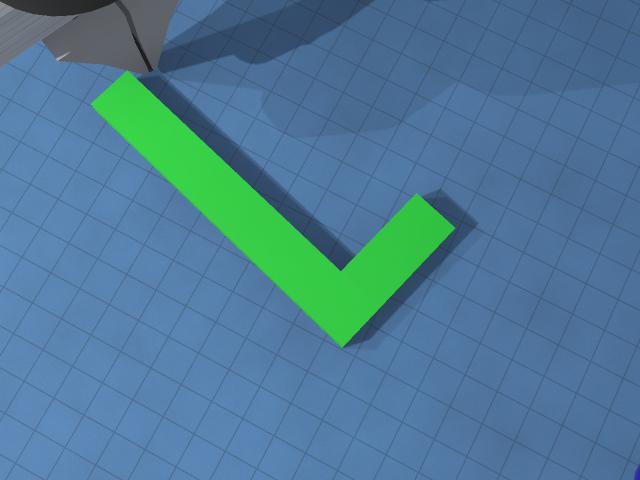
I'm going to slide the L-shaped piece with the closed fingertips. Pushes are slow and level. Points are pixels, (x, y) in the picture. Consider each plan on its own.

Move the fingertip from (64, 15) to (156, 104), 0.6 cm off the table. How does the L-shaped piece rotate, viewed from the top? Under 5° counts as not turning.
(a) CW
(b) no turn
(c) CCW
b

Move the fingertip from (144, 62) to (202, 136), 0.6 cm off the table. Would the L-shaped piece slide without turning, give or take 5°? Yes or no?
Yes

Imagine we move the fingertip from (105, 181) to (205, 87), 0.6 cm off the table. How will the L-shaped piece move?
It slides, and turns clockwise by about 25° (seen from above).
